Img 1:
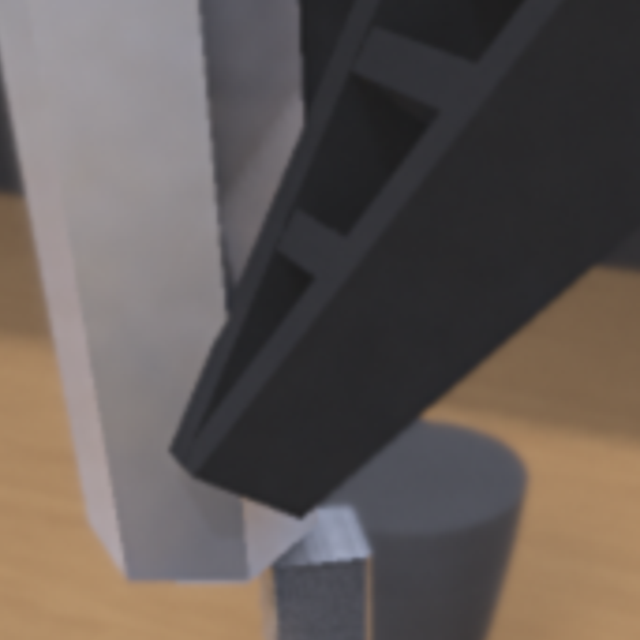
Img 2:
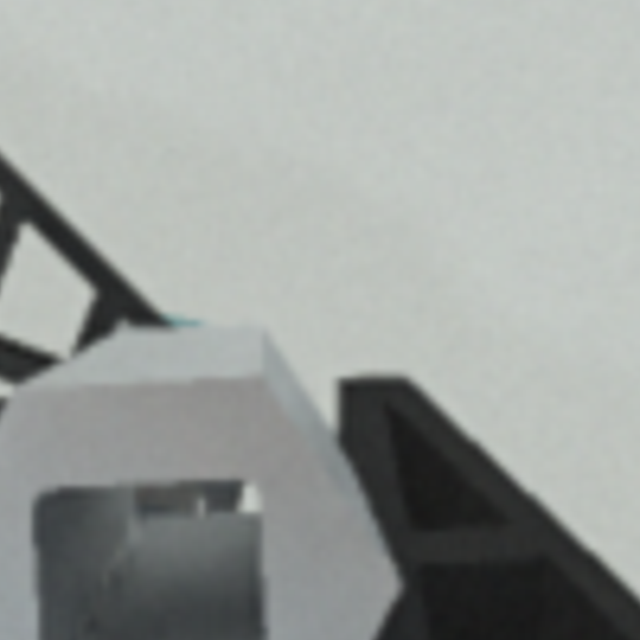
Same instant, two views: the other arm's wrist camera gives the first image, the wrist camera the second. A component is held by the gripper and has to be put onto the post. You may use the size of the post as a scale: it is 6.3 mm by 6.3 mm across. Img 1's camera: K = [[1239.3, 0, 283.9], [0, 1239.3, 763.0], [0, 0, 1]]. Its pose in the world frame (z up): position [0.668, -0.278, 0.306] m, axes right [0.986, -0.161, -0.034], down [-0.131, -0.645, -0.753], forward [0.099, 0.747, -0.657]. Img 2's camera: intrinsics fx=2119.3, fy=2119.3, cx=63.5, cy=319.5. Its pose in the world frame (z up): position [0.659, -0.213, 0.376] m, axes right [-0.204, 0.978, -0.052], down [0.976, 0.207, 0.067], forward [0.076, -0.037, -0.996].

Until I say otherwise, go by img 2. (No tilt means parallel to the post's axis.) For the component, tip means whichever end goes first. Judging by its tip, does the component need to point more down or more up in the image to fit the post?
up
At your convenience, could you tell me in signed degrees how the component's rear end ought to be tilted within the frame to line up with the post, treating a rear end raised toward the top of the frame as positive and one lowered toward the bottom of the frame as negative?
-2°
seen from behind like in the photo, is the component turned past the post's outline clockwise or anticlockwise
anticlockwise
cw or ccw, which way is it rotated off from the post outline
ccw
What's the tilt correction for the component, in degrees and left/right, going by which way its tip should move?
2° left
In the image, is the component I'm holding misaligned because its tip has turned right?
Yes
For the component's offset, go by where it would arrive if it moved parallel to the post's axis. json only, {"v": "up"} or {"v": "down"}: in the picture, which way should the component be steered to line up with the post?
{"v": "down"}
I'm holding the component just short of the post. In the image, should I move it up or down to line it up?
down
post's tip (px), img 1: (311, 535)
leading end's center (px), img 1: (203, 526)
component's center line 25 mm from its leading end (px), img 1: (153, 93)
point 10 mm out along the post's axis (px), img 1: (306, 384)
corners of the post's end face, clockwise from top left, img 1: (254, 516), (350, 505), (371, 556), (269, 568)
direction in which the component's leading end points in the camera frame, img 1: [0.05, 0.72, 0.69]
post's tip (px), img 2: (135, 562)
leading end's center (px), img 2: (197, 449)
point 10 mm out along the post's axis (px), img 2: (131, 599)
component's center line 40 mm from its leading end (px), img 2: (162, 559)
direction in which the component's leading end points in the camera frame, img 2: [0.09, -0.03, 1.00]
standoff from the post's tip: 0 mm
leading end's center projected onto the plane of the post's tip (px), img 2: (197, 448)
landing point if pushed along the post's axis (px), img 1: (203, 532)
